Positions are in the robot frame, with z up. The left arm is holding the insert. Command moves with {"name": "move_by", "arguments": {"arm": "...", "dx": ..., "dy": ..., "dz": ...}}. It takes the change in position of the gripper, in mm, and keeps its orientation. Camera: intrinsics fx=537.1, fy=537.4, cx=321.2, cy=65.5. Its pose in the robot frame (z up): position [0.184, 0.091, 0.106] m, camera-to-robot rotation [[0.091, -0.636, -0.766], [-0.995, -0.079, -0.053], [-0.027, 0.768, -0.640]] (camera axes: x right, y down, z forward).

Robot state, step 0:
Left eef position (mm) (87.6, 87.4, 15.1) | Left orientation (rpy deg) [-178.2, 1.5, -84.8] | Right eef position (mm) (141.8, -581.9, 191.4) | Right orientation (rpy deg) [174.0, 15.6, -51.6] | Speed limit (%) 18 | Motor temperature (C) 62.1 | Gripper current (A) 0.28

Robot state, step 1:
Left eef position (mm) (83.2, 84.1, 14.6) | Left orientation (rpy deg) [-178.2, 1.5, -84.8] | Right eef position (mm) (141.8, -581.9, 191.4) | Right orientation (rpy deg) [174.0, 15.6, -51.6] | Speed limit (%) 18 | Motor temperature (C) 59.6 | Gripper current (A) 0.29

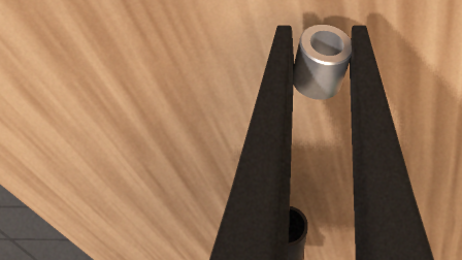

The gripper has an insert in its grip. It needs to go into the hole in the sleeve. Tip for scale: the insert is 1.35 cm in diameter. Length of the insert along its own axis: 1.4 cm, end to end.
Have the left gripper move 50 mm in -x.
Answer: {"name": "move_by", "arguments": {"arm": "left", "dx": -50.0, "dy": 0.0, "dz": 0.0}}
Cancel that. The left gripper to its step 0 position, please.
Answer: {"name": "move_by", "arguments": {"arm": "left", "dx": 4.4, "dy": 3.3, "dz": 0.5}}
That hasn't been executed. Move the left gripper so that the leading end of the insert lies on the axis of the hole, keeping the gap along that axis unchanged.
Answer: {"name": "move_by", "arguments": {"arm": "left", "dx": 0.0, "dy": 3.9, "dz": 2.0}}
